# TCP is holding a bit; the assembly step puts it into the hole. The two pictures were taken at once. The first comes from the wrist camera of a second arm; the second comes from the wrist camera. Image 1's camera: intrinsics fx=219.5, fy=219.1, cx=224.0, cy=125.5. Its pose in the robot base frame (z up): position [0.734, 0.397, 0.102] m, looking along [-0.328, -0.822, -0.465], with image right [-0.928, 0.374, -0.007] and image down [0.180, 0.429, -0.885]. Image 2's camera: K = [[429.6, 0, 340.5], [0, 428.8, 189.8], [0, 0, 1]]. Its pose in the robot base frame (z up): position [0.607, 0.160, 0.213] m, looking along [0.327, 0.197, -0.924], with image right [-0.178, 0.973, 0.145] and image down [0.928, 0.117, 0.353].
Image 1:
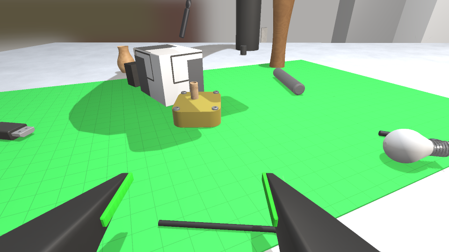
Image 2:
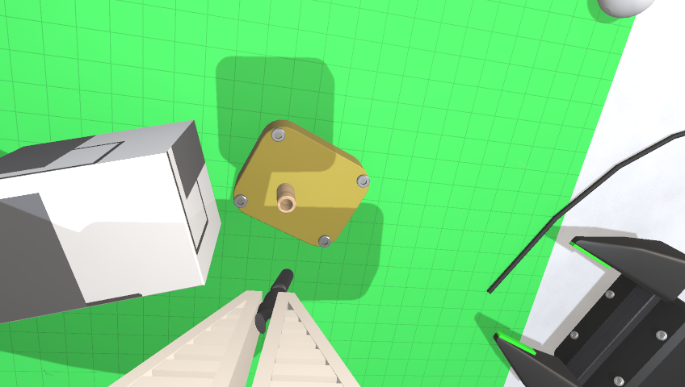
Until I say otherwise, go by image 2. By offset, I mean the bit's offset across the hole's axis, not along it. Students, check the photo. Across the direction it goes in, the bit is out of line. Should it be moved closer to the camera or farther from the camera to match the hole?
Closer
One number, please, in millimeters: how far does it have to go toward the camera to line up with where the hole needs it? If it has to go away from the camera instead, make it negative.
+8.5 mm
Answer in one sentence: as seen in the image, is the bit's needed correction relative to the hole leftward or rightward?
Its needed correction is rightward.
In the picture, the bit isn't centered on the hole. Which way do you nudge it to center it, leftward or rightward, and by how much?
Rightward, 1.5 mm
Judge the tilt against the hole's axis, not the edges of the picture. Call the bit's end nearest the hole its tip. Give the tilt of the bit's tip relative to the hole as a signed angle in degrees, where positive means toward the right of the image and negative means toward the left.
+6.2°
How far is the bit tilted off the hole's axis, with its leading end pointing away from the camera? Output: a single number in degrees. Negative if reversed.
21.8
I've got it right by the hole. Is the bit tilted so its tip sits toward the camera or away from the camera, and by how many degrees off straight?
Tip away from the camera, 21.8°
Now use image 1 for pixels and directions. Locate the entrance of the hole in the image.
(193, 82)
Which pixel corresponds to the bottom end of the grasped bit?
(181, 37)
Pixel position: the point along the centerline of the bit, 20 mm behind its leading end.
(185, 15)
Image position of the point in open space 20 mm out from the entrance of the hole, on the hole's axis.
(192, 63)
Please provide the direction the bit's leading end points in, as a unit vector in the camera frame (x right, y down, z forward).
[-0.24, 0.95, 0.17]
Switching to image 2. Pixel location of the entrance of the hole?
(286, 204)
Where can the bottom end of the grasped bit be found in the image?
(287, 275)
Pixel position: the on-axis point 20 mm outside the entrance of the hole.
(287, 223)
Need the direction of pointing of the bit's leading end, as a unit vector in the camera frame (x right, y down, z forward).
[-0.02, 0.01, 1.00]
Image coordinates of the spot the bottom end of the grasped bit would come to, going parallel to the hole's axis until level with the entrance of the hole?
(284, 222)
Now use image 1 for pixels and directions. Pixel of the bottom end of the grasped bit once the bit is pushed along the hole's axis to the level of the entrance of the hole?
(185, 83)
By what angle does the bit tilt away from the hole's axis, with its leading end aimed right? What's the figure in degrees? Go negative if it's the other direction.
-17.2
